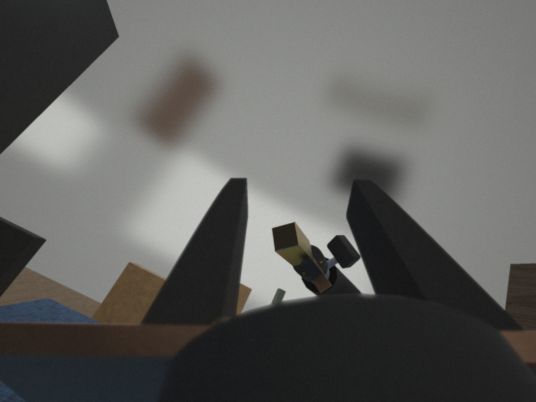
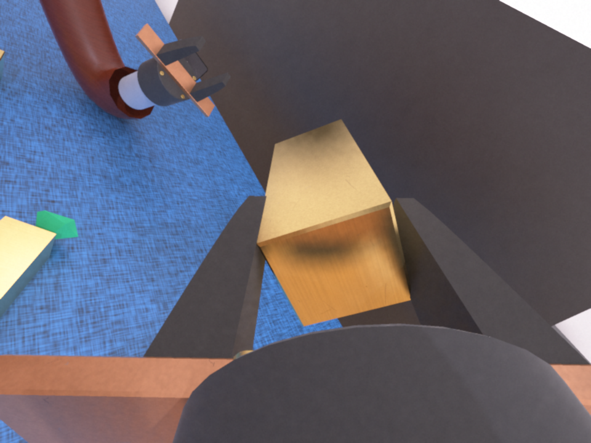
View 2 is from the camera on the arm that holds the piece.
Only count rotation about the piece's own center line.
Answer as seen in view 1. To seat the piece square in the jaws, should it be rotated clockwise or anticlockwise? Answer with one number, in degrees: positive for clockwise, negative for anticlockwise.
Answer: -21
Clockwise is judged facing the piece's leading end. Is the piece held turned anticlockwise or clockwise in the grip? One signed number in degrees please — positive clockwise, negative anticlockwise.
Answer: 21
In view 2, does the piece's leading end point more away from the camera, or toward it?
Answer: away
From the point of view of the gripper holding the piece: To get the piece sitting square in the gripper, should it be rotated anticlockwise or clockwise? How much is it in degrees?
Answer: clockwise, 21°
